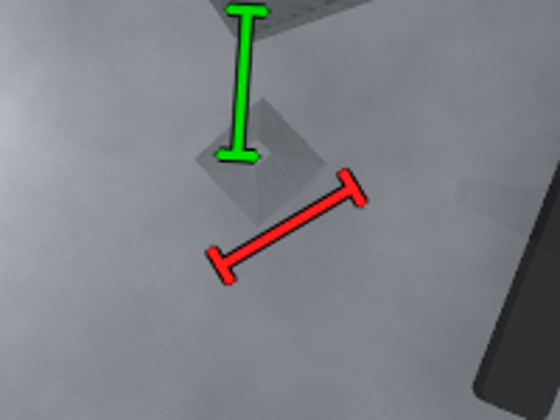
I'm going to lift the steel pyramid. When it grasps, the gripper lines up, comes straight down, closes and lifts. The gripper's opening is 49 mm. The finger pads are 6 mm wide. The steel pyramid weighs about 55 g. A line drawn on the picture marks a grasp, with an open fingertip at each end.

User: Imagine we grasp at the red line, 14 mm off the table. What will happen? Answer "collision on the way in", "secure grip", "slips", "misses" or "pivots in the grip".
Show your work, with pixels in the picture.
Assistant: Open fingertips: (221, 265) and (352, 187)
Way in: clear.
Between the pads: nothing. They close 16 mm to the side of it.
Answer: misses
